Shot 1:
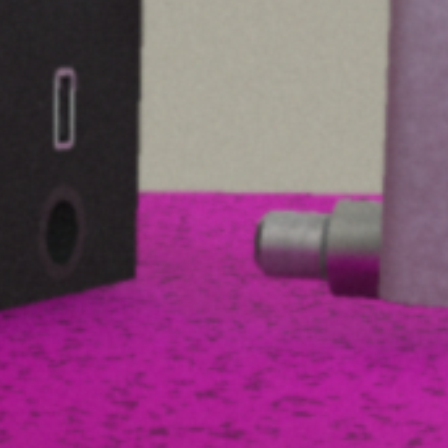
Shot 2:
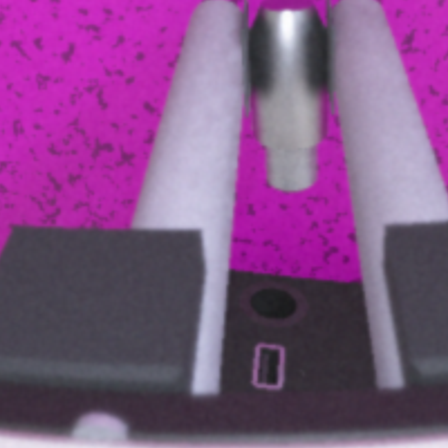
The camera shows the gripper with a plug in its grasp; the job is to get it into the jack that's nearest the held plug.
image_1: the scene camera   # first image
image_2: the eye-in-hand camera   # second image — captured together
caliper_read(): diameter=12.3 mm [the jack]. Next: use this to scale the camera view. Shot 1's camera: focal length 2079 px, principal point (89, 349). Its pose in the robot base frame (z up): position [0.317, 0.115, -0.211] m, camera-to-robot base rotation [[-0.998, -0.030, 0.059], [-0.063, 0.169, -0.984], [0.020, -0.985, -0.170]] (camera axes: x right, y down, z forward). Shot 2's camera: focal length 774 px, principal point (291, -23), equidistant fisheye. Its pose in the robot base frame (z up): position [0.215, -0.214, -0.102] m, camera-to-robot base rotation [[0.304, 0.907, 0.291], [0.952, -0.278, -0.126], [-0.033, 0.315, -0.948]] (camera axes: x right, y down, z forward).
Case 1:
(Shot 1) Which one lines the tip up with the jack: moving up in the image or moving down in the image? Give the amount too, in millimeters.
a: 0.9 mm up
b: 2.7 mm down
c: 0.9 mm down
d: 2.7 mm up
c

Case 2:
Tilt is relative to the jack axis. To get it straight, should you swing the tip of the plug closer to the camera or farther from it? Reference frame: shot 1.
farther

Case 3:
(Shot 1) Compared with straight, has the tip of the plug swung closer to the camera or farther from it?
closer
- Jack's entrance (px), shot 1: (62, 232)
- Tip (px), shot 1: (259, 243)
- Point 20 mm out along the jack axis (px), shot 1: (159, 240)
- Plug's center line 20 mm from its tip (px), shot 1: (372, 250)
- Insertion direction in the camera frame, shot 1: [-0.88, -0.10, 0.46]
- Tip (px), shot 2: (292, 182)
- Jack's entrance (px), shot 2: (273, 303)
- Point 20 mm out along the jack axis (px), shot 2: (282, 245)
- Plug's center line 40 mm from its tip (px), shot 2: (287, 22)
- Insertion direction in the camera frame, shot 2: [-0.12, 0.94, 0.32]
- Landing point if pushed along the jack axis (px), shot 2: (273, 305)
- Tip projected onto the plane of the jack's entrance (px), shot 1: (62, 227)
